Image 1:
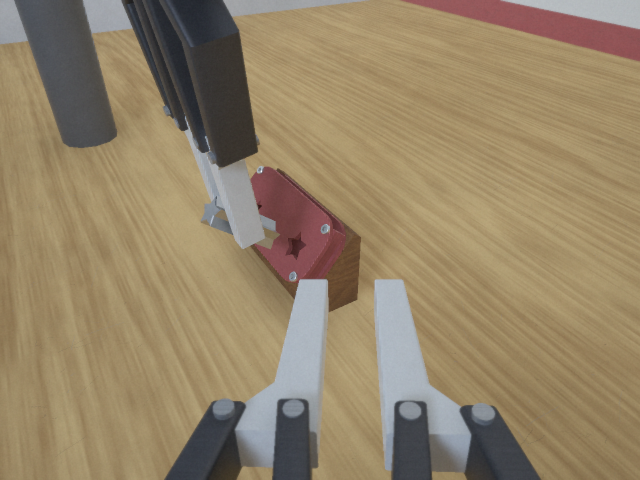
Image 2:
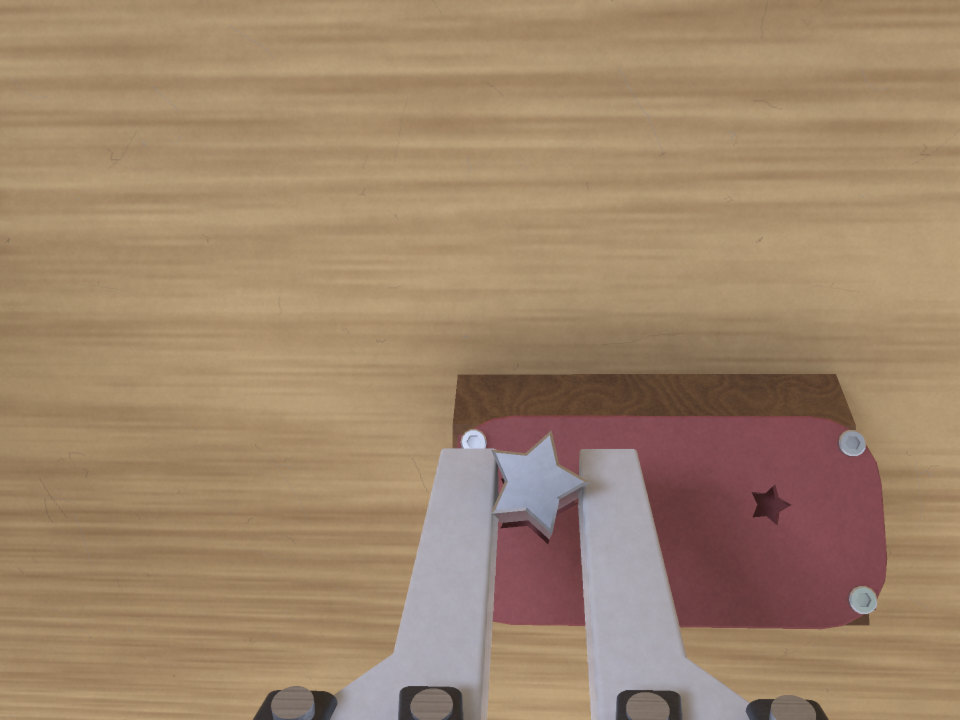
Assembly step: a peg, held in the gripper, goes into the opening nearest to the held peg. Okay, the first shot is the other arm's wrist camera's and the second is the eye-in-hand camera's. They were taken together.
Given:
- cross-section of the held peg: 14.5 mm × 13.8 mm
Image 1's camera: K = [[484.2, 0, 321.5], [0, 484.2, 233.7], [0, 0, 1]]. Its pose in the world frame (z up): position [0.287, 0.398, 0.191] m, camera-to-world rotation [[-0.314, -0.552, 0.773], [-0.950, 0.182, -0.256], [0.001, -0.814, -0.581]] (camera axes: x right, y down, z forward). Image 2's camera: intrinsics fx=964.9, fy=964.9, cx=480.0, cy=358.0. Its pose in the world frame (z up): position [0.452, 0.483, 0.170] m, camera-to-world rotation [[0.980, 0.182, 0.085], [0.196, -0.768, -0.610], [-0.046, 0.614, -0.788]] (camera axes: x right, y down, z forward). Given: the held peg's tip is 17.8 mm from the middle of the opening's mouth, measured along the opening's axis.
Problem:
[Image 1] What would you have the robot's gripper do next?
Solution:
It's lined up and straight, so push it straight in.
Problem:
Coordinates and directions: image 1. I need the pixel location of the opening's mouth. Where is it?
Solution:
(295, 246)
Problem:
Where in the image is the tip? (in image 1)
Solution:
(270, 235)
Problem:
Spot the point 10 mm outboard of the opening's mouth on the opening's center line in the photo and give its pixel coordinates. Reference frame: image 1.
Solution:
(281, 240)
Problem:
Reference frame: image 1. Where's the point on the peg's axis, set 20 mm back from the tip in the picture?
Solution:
(239, 223)
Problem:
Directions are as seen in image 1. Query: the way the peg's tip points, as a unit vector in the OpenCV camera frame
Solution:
[0.65, 0.30, 0.70]
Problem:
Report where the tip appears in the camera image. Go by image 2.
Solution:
(535, 497)
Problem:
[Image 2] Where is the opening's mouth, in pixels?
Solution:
(534, 503)
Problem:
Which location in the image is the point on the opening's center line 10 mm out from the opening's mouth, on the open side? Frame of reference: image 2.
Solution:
(534, 500)
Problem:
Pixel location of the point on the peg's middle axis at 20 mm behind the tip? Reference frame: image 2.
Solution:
(535, 489)
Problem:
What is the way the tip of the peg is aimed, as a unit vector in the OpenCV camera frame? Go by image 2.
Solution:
[0.06, 0.20, 0.98]
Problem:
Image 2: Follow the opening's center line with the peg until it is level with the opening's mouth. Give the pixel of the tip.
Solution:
(536, 503)
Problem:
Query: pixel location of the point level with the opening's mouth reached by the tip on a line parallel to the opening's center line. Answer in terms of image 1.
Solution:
(295, 245)
